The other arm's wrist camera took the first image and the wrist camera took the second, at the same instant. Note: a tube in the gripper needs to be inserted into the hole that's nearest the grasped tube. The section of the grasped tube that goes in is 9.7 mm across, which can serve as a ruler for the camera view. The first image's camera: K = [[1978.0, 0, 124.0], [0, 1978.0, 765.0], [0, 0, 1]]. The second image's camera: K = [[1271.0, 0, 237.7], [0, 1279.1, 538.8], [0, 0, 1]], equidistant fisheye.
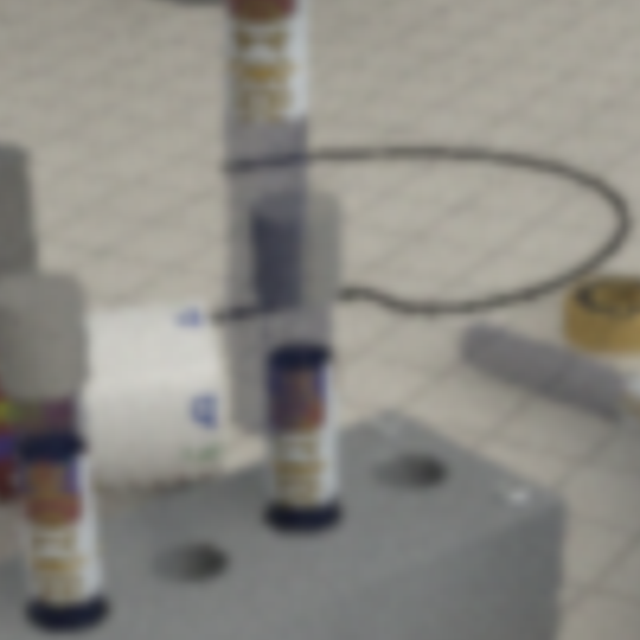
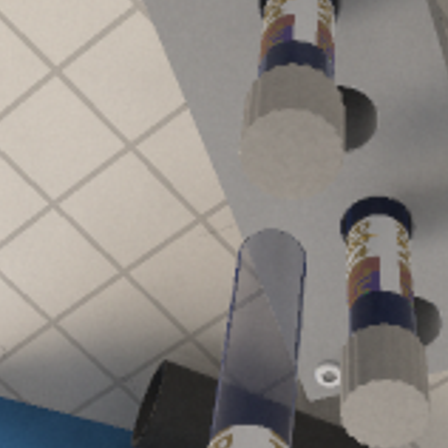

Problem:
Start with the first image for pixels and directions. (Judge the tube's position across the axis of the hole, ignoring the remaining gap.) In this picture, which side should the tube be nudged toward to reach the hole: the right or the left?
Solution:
It should be nudged toward the left.

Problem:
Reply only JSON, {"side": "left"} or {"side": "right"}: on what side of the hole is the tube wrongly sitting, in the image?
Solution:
{"side": "right"}

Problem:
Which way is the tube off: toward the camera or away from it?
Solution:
Toward the camera, 6 mm.

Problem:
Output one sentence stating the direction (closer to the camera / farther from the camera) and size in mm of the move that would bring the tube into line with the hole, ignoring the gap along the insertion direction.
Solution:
Move it 6 mm farther from the camera.
